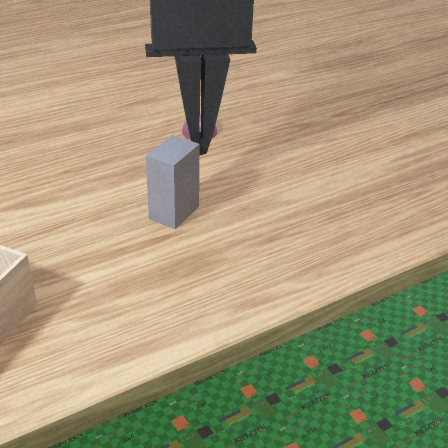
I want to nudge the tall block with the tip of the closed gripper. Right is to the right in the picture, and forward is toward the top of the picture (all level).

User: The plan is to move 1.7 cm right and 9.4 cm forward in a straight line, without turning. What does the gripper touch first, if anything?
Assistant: Nothing
